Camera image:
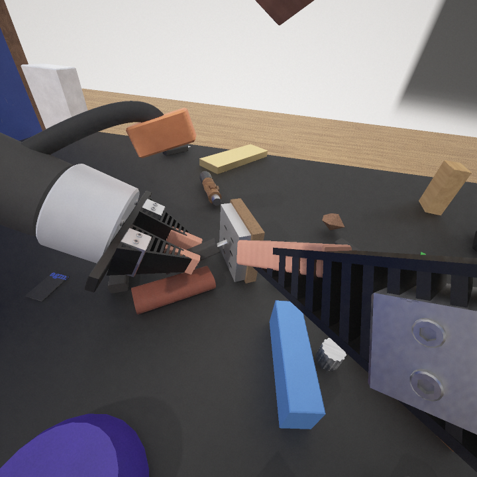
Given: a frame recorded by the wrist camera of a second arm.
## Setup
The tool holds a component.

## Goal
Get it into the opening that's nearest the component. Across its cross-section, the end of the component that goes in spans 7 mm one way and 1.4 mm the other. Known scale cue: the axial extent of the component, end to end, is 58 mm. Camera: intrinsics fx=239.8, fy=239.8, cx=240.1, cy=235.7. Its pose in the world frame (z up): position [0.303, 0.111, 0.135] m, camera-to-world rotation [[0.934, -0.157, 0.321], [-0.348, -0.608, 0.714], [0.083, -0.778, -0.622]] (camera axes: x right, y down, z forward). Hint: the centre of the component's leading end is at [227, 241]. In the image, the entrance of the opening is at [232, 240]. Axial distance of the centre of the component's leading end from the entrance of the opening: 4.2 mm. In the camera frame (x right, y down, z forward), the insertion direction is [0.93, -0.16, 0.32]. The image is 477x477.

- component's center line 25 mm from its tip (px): [200, 252]
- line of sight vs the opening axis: 73°
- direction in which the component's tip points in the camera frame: [0.92, -0.39, 0.01]
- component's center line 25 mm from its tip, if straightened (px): [198, 245]
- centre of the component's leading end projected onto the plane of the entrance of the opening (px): [231, 240]
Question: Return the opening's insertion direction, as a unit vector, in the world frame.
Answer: [1.00, 0.00, 0.00]
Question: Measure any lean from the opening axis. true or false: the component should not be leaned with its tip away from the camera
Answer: false
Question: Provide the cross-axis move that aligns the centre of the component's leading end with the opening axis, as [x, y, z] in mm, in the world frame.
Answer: [0.0, -1.4, 1.1]
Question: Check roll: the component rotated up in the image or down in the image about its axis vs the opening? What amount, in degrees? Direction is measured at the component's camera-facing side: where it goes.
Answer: Unclear from this view: somewhere between 35° up and 23° down. A closer look or another angle would help.
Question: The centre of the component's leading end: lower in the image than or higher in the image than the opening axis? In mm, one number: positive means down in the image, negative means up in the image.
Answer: -0.1
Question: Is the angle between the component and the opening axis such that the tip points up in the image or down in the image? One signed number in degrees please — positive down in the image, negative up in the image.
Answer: -13
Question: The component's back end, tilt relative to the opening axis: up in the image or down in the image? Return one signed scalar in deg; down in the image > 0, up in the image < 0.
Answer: +13
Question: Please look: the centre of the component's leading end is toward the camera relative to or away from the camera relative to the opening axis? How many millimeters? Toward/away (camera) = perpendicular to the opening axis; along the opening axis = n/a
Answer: Hard to tell from this view: probably between 0.0 mm and 13.0 mm away. A closer look or another angle would help.
